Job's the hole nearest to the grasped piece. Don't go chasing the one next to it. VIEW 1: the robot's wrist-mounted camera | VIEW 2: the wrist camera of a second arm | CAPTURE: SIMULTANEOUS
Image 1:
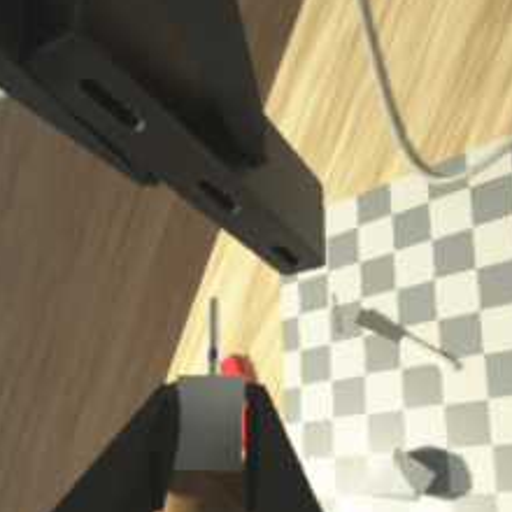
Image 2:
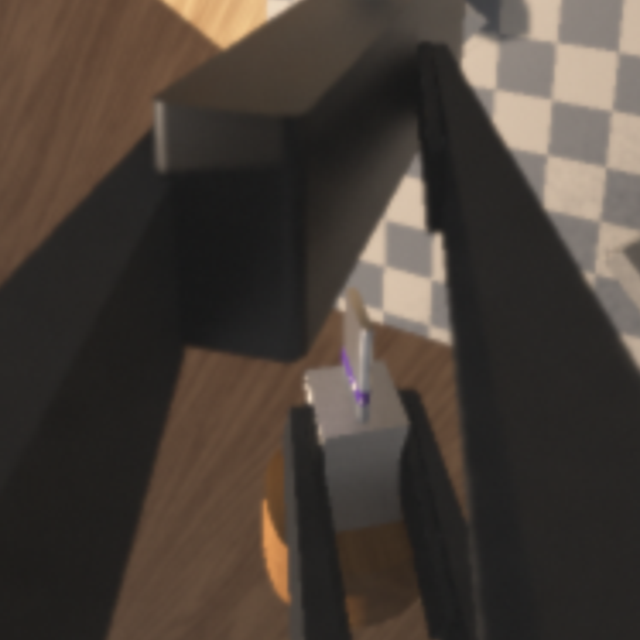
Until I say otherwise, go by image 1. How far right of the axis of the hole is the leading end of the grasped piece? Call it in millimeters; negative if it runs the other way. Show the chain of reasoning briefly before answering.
Leading end at x=215, y=305, hole at x=217, y=198
Gap along the axis ≈ 28.7 mm
Pushed straight in, it lands at x=215, y=199
Its miss has a component of 1.6 px left
Scale that way ≈ 3.91 px/mm
Offset = 1.6 / 3.91 = 0.4 mm
Final answer: -0.4
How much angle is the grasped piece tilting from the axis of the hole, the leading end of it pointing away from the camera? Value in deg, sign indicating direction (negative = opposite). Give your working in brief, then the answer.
If it were straight, the grasped piece would be seen about 69° from end-on
It's seen about 73° from end-on
Its tail end leans 73 - 69 = 4° away from the camera, so its leading end points toward the camera
Final answer: -4
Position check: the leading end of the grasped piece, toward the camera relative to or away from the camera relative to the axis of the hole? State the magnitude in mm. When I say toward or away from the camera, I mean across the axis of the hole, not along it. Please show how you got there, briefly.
Image 1: leading end at x=215, y=305, hole at x=217, y=198
Image 2: leading end at x=359, y=308, hole at x=364, y=158
Let g be the gap along the axis, d the offset away from image 1's camera, and s the offset to the right in image 1
s ≈ -0.4 mm
In image 1 it looks 25.1 mm out along the axis: 0.87 g + 0.5 d = 25.1
In image 2 it looks 26.4 mm out along the axis: 0.92 g - 0.37 d - 0.12 s = 26.4
Solving: g = 28.7 mm, d = 0.2 mm
Final answer: away, 0.2 mm
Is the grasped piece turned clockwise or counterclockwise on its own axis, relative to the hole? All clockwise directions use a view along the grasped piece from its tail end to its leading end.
clockwise
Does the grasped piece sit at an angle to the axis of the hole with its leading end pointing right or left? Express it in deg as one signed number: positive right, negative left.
1
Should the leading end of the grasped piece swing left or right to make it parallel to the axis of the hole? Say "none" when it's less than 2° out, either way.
none
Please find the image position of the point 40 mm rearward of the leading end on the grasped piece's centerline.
x=211, y=469
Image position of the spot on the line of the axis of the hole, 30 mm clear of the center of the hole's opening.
x=216, y=309
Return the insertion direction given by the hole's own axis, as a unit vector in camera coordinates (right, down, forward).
[-0.01, -0.97, 0.23]
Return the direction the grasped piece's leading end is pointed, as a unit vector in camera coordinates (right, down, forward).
[0.01, -0.99, 0.17]
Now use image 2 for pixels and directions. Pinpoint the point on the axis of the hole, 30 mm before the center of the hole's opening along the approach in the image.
x=362, y=315
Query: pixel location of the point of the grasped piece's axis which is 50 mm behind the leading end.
x=348, y=526
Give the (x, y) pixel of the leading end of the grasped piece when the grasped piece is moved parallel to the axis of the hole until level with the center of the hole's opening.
x=361, y=158
